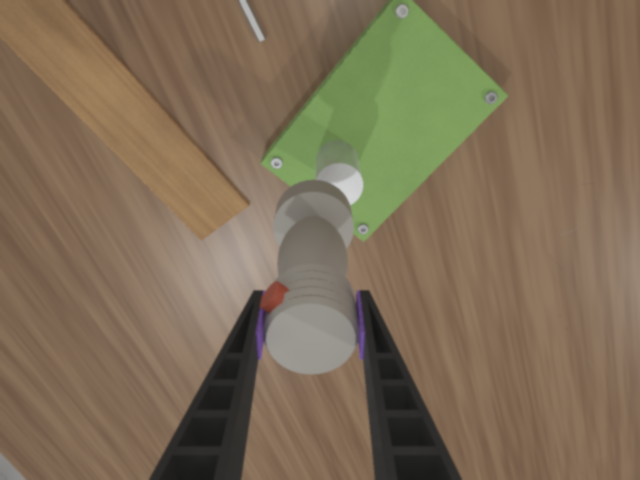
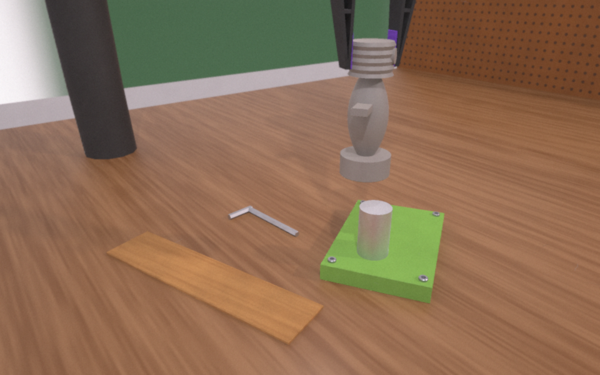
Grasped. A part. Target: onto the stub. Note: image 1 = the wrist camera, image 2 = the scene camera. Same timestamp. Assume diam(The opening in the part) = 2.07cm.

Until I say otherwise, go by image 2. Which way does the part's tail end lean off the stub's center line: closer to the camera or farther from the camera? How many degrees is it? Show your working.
If it were straight, the part would be seen about 68° from end-on
It's seen about 68° from end-on
Its tail end leans 68 - 68 = 0°
=> 0°

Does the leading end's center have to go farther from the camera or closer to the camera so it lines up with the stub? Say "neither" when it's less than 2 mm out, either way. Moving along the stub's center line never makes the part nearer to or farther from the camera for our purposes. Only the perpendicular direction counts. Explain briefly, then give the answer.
Image 2: leading end at (364, 172), stub at (375, 207)
Image 1: leading end at (313, 215), stub at (339, 185)
Let g be the gap along the axis, d the offset away from image 2's camera, and s the offset to the right in image 2
s ≈ -7.9 mm
In image 2 it looks 18.4 mm out along the axis: 0.9 g + 0.45 d + 0.01 s = 18.4
In image 1 it looks 9.5 mm out along the axis: 0.38 g - 0.76 d + 0.53 s = 9.5
Solving: g = 23.6 mm, d = -6.2 mm
=> farther
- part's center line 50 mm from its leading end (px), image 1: (311, 293)
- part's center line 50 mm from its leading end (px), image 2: (370, 81)
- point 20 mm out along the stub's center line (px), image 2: (378, 175)
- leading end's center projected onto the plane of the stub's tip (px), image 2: (361, 211)
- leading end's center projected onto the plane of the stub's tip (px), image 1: (314, 189)
